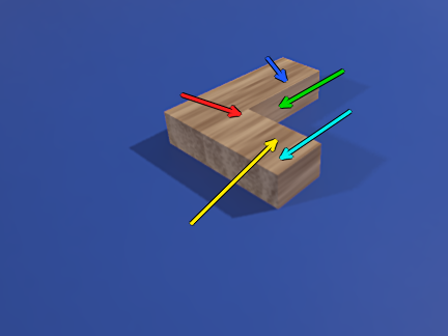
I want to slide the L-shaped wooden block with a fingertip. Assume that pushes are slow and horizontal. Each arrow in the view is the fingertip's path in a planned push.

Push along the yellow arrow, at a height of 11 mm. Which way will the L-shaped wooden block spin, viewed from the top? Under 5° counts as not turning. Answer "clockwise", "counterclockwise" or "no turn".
counterclockwise
